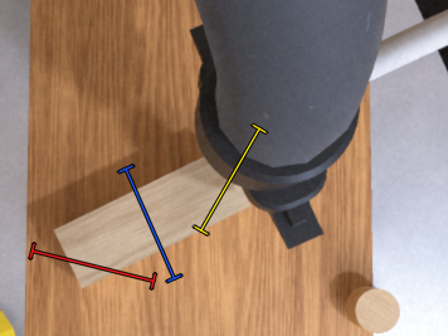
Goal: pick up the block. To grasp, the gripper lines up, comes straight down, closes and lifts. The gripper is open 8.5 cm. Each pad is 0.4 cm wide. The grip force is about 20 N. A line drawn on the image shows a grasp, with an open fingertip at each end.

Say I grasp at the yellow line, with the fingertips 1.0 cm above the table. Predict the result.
A finger hits the block on the way in.
